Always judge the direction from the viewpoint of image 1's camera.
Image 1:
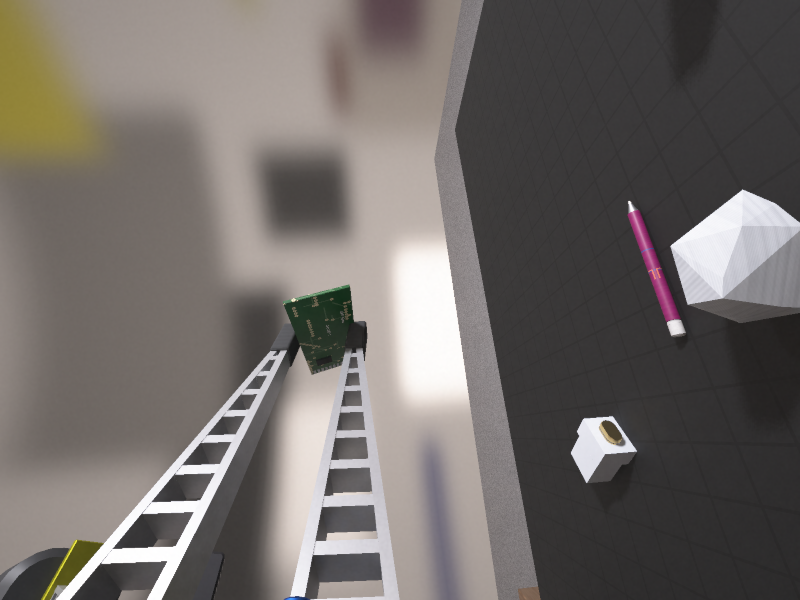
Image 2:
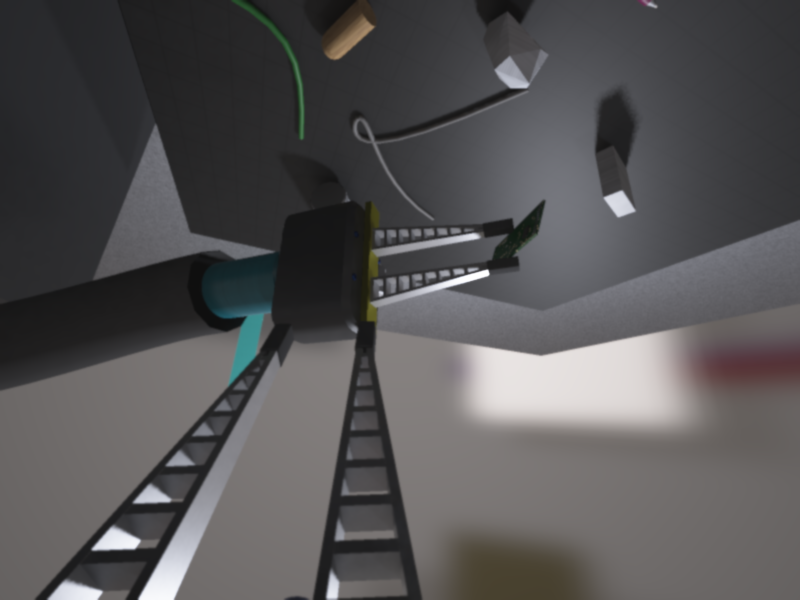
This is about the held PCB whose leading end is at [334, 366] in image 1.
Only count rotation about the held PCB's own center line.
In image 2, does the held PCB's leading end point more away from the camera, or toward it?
Toward

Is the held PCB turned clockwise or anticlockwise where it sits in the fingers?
Anticlockwise
